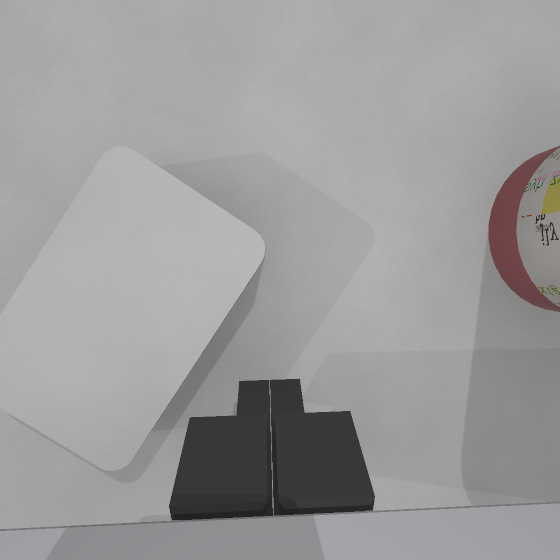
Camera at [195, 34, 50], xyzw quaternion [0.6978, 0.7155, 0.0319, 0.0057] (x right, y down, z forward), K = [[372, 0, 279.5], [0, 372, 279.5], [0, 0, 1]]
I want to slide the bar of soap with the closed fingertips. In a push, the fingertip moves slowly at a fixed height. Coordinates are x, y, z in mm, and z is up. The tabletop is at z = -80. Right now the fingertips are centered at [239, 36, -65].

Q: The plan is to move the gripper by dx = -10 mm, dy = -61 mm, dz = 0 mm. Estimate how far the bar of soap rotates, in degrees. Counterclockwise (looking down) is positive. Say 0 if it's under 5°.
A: -42
